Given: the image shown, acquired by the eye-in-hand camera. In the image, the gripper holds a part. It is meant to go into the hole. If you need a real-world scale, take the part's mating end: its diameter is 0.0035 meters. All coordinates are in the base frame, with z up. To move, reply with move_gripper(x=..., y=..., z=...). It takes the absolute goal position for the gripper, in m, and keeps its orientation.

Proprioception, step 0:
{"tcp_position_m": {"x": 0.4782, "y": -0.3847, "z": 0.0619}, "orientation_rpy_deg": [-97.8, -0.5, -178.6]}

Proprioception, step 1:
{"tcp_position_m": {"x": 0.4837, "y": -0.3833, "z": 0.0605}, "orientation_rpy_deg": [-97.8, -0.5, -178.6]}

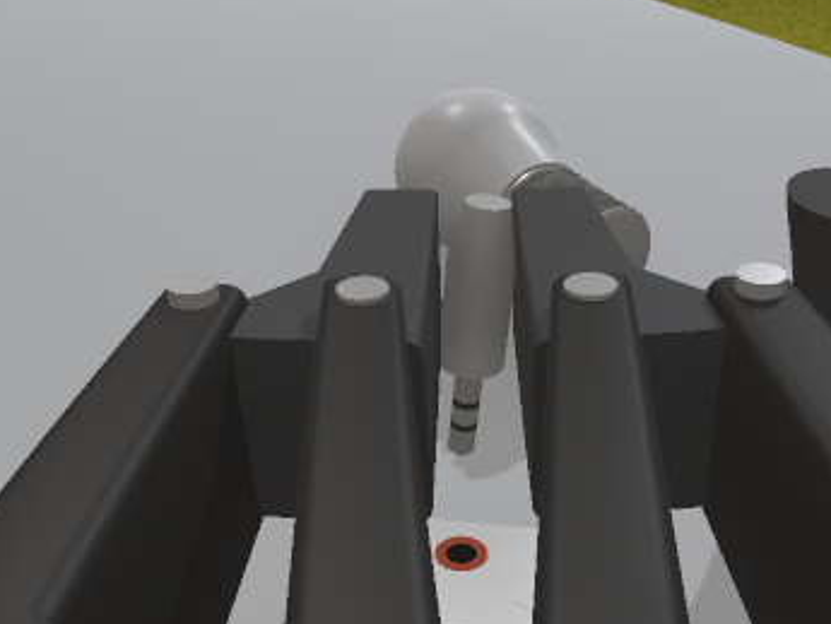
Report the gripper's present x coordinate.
0.4837

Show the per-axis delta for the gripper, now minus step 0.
{"x": 0.0055, "y": 0.0014, "z": -0.0014}
